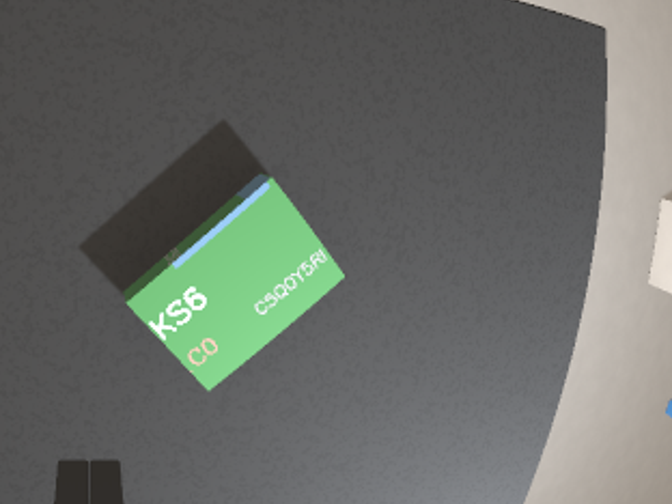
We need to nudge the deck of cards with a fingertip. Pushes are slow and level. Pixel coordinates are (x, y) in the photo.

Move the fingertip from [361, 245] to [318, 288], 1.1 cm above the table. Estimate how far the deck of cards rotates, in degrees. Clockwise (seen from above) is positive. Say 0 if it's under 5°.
14
